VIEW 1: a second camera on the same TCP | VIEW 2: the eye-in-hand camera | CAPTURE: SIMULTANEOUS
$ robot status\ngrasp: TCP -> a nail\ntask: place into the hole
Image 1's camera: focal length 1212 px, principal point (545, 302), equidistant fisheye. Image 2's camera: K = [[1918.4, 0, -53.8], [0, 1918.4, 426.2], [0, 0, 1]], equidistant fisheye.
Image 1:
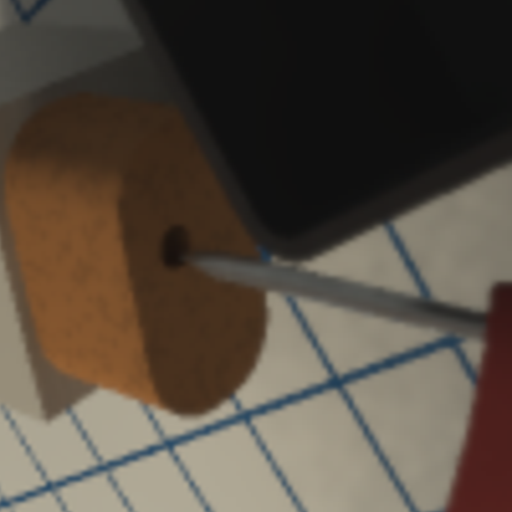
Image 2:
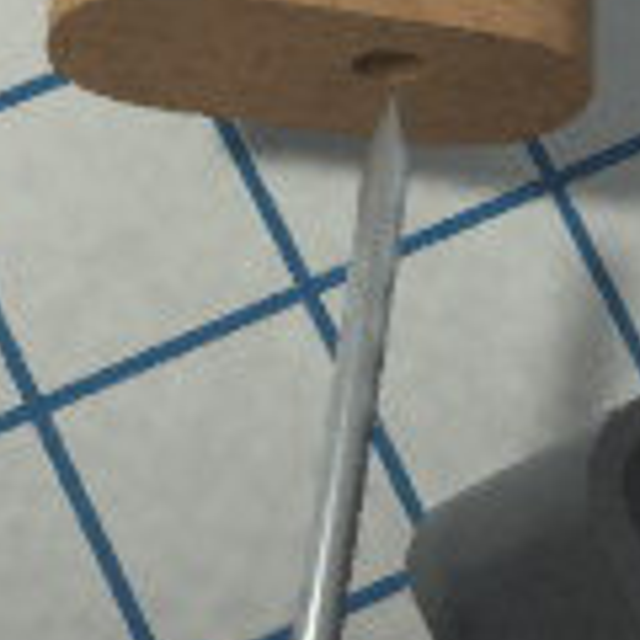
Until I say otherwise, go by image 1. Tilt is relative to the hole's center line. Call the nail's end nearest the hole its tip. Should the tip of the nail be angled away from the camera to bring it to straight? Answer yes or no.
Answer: yes
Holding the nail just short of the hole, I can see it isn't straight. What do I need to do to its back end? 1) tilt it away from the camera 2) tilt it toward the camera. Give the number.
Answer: 2
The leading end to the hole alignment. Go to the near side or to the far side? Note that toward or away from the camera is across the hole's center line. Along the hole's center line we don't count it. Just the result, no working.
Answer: Far side
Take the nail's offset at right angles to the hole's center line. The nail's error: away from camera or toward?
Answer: Toward the camera.
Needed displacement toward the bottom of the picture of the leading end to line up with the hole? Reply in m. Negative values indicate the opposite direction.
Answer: -0.0008
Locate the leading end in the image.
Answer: (183, 255)
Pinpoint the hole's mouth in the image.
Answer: (176, 247)
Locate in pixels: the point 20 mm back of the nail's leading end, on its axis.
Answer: (318, 287)
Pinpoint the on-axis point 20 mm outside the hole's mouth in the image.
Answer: (295, 276)
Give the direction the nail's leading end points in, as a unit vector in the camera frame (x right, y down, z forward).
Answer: [-0.92, -0.21, 0.32]
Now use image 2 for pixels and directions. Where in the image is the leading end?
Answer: (395, 95)
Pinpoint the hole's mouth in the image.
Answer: (389, 66)
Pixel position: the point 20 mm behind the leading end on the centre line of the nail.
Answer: (358, 364)
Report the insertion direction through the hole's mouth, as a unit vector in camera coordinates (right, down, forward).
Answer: [0.10, -0.98, 0.20]
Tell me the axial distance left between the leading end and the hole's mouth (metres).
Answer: 0.0029
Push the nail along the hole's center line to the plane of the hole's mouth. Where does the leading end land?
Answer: (396, 58)
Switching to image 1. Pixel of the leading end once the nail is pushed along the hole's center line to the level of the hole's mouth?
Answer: (167, 251)
